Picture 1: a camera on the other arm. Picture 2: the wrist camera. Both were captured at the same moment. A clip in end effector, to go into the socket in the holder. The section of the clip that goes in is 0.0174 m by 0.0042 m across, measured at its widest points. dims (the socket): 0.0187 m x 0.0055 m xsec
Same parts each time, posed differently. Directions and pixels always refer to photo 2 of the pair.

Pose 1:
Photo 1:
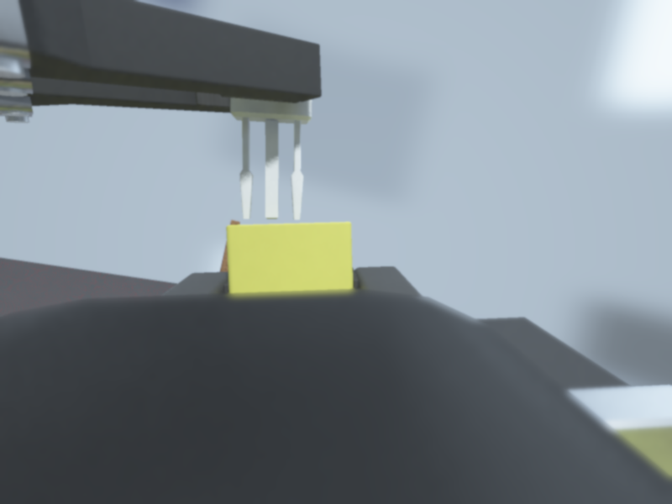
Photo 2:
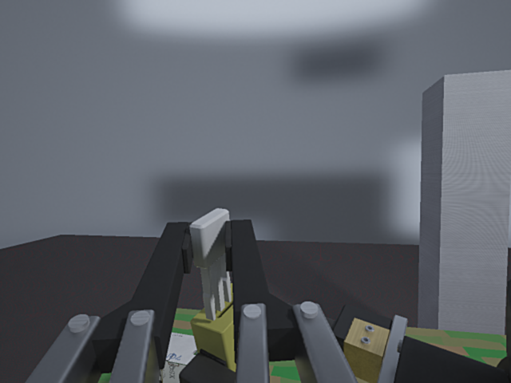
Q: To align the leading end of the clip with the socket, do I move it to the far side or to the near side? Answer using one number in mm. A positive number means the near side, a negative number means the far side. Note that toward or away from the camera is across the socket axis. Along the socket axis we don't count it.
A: -3.9

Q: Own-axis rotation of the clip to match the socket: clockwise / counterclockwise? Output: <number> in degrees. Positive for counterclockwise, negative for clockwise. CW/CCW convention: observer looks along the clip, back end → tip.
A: -5.9
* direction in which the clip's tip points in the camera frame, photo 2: [0.05, 0.96, 0.29]
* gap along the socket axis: 1.5 mm

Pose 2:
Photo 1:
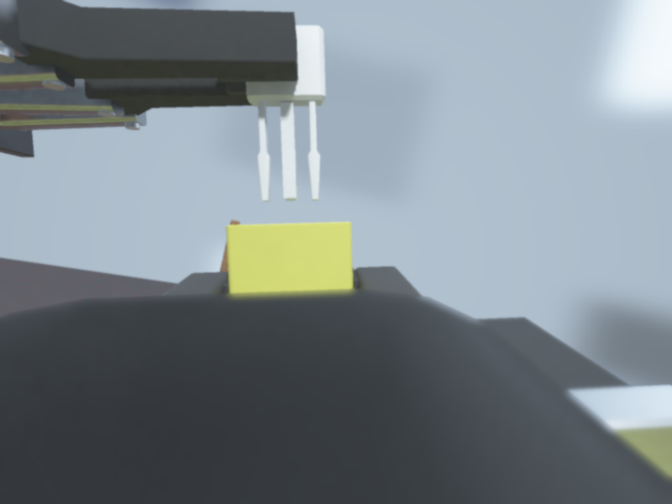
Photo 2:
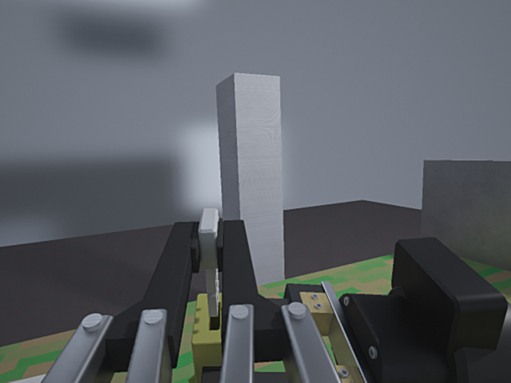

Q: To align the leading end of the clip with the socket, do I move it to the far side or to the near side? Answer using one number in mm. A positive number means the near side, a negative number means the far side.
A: 0.0

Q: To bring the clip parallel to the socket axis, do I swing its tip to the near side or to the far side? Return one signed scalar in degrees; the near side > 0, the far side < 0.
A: 0.0

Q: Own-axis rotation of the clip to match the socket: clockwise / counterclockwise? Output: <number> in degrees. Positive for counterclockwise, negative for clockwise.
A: 0.0
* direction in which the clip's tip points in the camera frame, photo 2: [0.00, 0.92, 0.39]
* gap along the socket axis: 6.6 mm

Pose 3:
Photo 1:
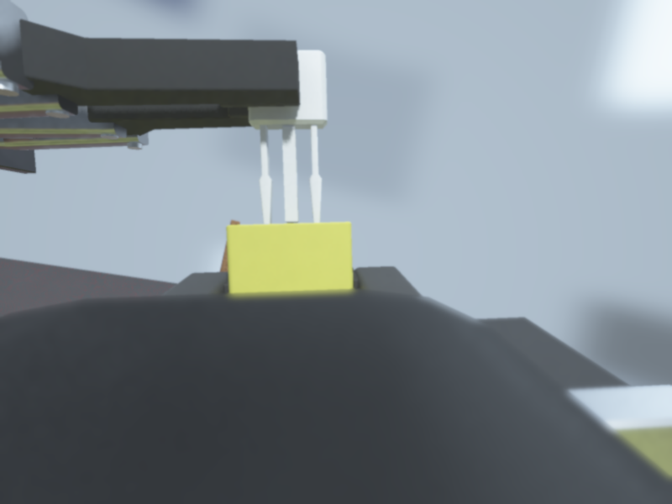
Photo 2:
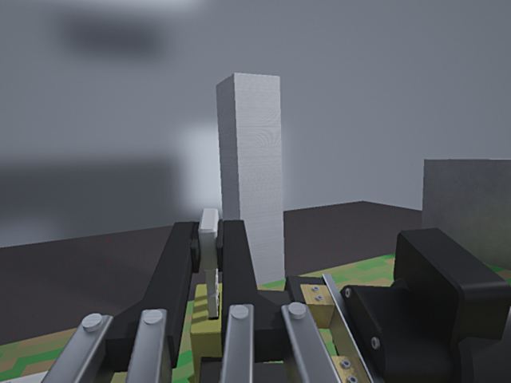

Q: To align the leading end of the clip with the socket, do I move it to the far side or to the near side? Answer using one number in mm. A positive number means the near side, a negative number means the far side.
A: 0.2

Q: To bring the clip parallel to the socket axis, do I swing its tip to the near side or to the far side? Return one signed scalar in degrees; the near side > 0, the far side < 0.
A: -0.1

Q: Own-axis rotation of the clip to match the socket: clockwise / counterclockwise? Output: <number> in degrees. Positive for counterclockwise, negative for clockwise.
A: 0.0
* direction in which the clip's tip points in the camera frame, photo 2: [0.00, 0.92, 0.38]
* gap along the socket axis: 0.2 mm

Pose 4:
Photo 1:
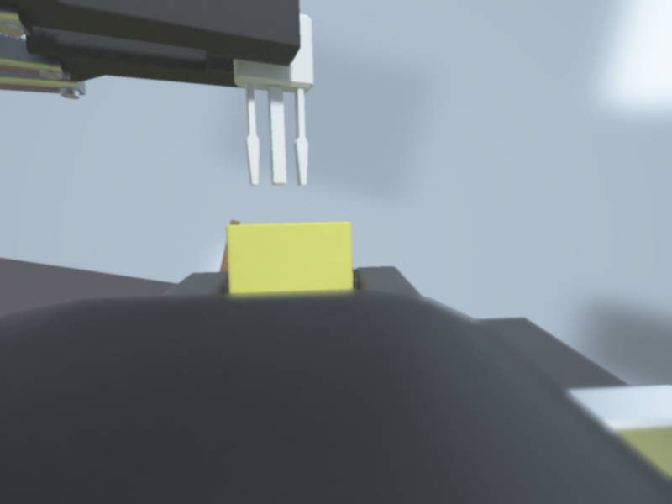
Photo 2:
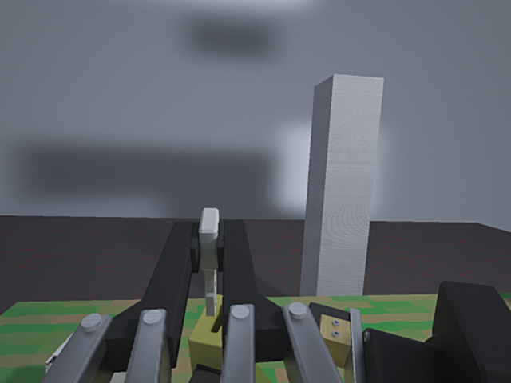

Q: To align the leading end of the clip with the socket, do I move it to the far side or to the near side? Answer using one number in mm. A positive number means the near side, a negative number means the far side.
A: -2.4

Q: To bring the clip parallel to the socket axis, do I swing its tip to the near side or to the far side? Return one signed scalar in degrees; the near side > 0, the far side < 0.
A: 0.6

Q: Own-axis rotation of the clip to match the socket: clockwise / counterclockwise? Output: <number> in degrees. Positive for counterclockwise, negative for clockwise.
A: -18.2
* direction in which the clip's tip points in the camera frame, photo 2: [-0.03, 0.92, 0.39]
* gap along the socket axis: 11.2 mm

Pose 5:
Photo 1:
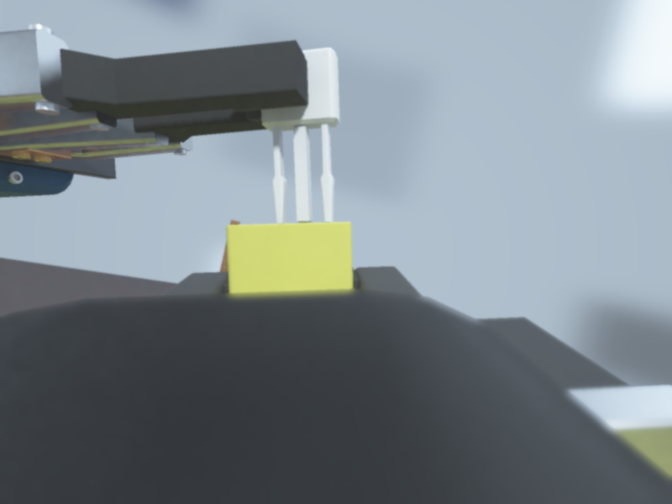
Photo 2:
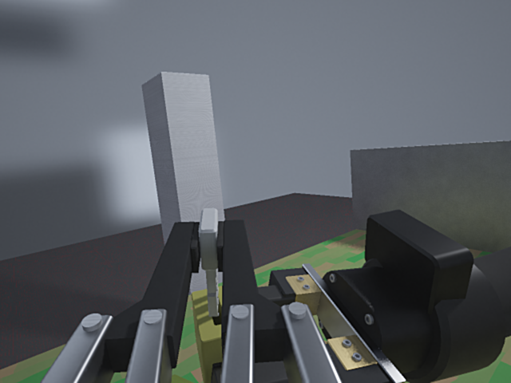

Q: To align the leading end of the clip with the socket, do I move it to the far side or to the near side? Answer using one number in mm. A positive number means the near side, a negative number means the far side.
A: 3.7

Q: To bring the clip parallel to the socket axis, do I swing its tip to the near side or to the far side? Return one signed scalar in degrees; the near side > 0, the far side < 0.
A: 0.3

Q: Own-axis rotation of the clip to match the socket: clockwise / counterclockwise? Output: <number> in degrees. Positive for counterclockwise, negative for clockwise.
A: 12.2
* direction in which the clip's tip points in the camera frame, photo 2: [0.00, 0.92, 0.39]
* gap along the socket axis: 0.2 mm

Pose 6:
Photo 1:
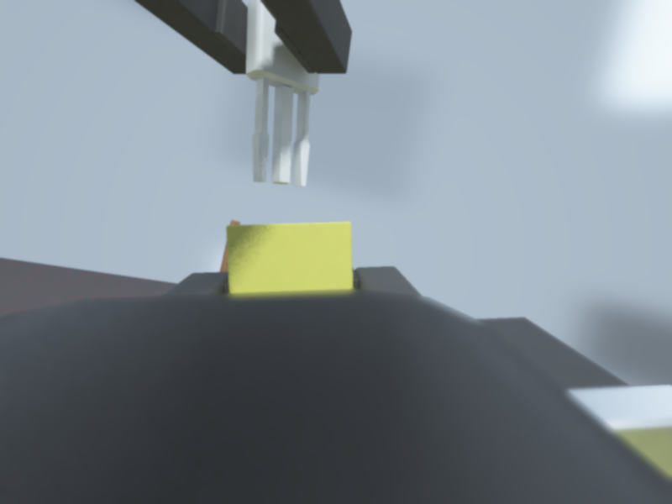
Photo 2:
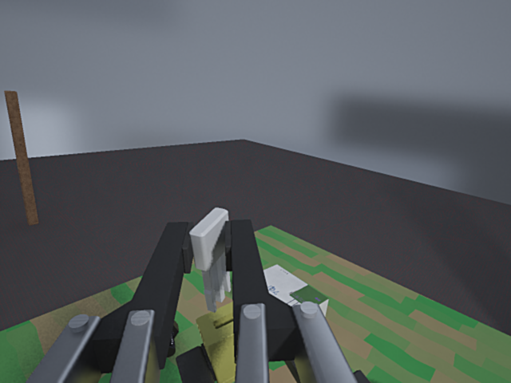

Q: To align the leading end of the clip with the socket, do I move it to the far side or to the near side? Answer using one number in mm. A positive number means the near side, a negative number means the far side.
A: 2.1

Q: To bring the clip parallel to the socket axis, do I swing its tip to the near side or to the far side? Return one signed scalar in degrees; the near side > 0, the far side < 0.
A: 2.9

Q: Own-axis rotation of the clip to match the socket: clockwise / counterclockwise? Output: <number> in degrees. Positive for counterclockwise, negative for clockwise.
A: -39.9
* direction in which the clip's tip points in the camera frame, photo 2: [0.04, 0.88, 0.47]
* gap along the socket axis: 11.6 mm
